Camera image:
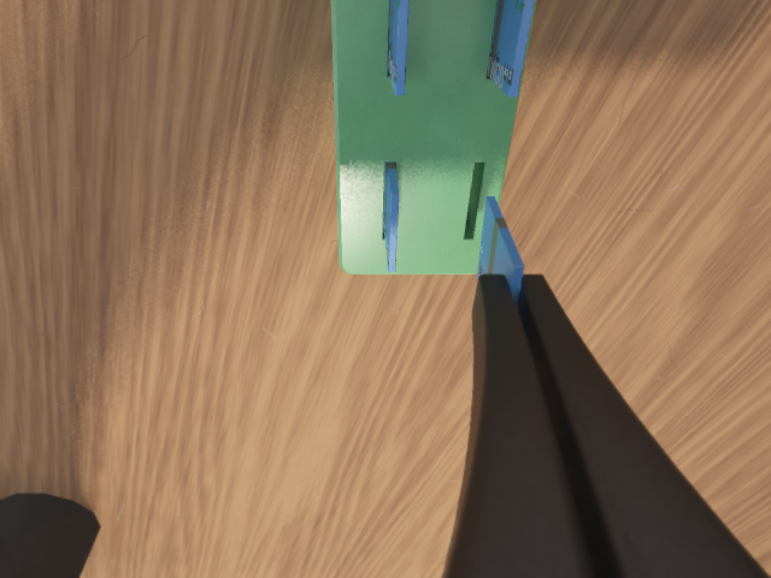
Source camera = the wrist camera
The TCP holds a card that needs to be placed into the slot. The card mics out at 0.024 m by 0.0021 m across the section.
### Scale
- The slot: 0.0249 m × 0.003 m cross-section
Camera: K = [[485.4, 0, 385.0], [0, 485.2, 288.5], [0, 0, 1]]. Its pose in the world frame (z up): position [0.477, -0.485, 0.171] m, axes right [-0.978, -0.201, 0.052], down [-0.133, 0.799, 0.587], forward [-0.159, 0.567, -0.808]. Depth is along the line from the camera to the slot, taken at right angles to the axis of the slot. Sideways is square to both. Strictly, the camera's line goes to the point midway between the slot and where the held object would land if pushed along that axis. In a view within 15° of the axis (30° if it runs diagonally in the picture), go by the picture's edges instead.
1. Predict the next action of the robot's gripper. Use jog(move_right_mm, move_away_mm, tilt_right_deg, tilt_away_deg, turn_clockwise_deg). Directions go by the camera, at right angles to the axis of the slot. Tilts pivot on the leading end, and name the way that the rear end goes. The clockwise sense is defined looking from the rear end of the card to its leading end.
jog(1.1, 0.8, 2, 1, 3)
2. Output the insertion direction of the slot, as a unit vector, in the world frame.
[0.00, 0.00, -1.00]
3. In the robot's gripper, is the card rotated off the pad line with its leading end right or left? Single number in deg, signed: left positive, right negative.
0
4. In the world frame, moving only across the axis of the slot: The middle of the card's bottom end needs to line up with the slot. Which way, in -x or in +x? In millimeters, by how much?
-x, 1.3 mm
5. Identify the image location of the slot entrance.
[474, 203]
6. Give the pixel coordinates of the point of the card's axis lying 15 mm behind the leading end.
[495, 269]
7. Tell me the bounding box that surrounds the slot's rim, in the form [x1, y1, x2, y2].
[464, 163, 485, 239]
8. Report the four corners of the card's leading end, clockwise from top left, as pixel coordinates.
[485, 196], [494, 195], [484, 275], [476, 275]
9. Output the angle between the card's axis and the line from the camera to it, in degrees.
32°
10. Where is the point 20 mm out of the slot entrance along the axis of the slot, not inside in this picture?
[489, 236]
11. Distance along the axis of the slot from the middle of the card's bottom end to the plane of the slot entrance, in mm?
21.0 mm
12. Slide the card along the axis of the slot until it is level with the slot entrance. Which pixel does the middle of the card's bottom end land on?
[469, 202]
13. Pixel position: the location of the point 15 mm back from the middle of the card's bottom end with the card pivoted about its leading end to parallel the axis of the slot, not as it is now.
[498, 269]
